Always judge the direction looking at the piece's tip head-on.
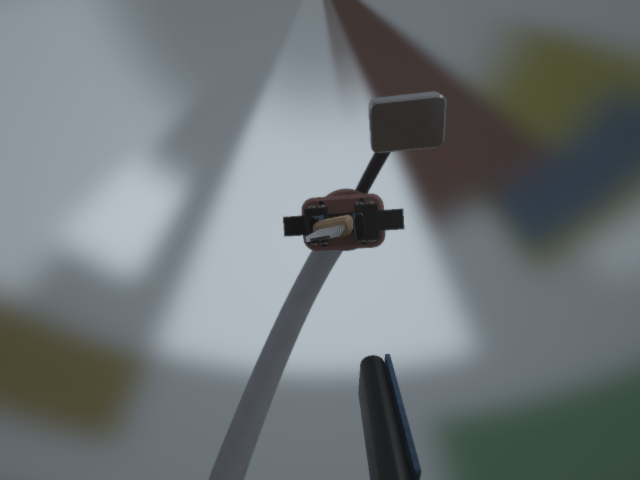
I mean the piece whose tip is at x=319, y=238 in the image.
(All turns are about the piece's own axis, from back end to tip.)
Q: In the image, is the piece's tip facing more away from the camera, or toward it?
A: toward
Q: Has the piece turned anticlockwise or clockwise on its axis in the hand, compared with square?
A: anticlockwise
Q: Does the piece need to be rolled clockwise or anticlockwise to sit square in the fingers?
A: clockwise
